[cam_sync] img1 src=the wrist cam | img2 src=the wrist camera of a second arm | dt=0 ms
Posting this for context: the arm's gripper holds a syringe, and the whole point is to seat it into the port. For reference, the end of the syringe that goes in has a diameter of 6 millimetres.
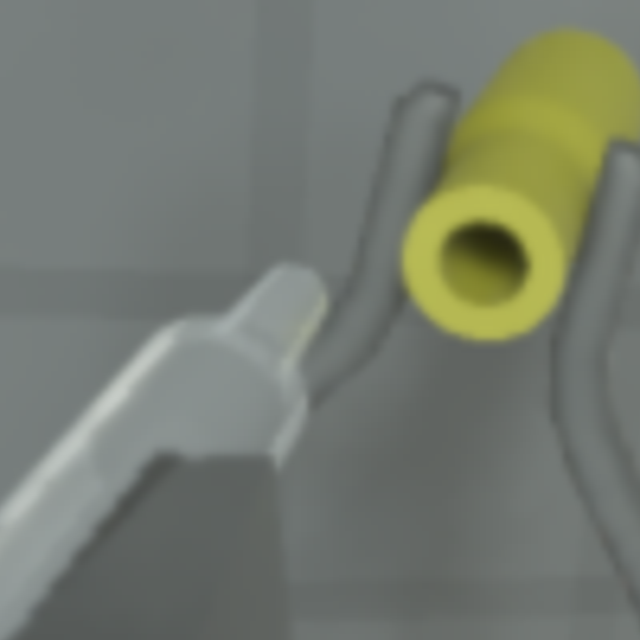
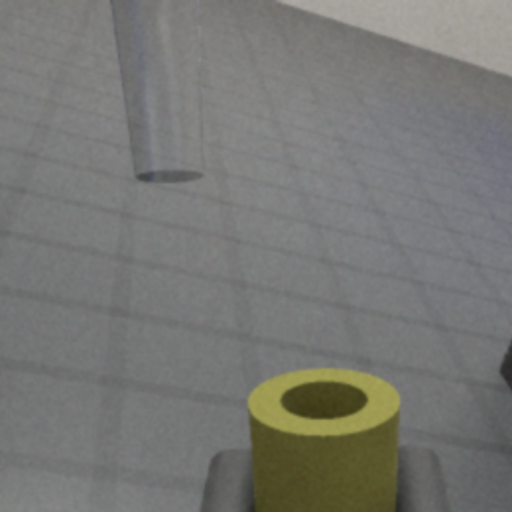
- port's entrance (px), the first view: (483, 263)
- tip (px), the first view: (292, 298)
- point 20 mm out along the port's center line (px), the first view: (436, 348)
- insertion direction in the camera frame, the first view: [0.00, -0.35, 0.94]
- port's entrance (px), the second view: (323, 399)
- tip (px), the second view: (169, 176)
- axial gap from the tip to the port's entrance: 17.7 mm
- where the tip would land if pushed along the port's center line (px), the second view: (194, 403)
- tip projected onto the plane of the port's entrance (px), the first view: (349, 227)
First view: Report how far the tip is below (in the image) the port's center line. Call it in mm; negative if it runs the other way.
-2.9
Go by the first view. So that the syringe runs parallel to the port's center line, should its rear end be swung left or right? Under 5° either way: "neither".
neither
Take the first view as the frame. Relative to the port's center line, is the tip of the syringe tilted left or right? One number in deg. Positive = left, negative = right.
1
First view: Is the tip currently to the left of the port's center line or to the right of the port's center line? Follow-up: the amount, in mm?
10.2 mm left
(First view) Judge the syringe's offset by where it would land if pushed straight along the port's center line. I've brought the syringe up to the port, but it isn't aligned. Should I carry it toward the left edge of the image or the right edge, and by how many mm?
The right edge, 10.2 mm
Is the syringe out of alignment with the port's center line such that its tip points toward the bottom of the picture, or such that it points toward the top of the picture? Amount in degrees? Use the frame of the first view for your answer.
0°
